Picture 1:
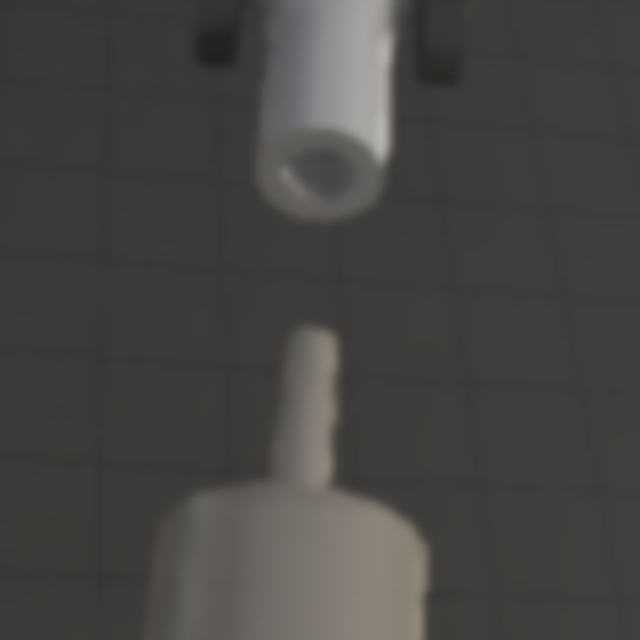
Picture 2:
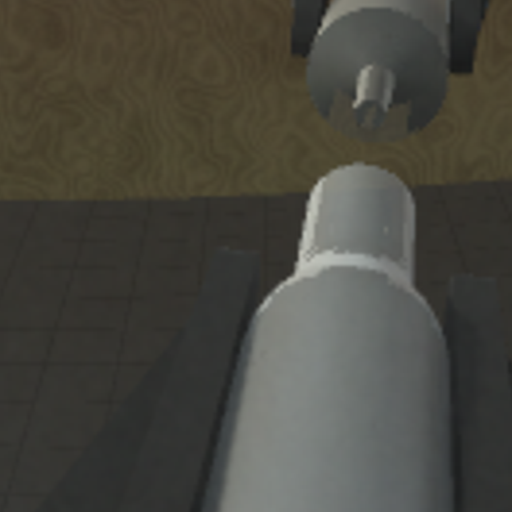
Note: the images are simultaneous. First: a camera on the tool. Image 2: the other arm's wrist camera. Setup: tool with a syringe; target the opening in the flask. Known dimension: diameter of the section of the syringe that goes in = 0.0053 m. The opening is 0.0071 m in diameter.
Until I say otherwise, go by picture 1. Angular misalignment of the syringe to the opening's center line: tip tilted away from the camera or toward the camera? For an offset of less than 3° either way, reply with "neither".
toward
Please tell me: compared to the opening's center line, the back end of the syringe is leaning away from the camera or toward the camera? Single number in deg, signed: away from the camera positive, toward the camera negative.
6.2
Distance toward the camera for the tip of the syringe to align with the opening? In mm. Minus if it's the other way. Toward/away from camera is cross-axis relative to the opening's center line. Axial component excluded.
-2.7
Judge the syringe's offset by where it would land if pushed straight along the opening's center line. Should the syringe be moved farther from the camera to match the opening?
Yes
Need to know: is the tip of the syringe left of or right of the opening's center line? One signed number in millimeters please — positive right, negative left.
0.3
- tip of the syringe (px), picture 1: (311, 342)
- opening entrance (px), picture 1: (320, 174)
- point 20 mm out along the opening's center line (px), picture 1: (309, 328)
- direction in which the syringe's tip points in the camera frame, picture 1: [0.08, -0.74, 0.67]
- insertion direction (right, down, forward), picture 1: [0.05, -0.66, 0.75]
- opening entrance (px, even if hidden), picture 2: (361, 211)
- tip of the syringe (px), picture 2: (370, 114)
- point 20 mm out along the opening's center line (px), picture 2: (368, 144)
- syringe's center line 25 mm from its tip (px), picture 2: (378, 68)
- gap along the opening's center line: 23.9 mm
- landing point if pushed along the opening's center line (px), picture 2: (361, 191)
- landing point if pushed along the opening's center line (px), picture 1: (324, 155)
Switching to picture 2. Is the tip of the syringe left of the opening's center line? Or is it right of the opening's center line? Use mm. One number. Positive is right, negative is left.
-0.3
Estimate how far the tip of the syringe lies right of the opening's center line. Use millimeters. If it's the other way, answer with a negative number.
-0.3
